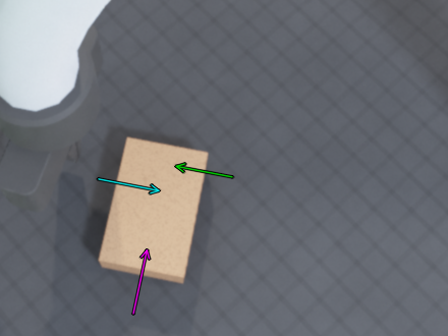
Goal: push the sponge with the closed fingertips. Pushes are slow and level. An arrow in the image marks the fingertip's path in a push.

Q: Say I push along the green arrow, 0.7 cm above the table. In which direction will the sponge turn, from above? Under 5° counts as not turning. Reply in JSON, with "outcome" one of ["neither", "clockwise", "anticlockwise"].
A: {"outcome": "anticlockwise"}
